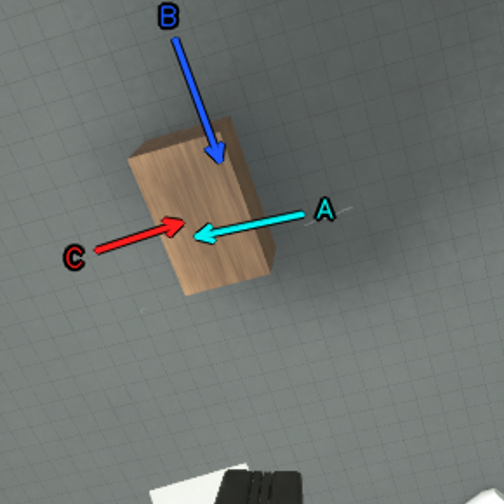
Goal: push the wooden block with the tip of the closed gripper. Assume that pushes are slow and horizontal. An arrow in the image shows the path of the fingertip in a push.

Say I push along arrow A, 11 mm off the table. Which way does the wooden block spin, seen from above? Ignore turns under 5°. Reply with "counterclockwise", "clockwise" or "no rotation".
clockwise
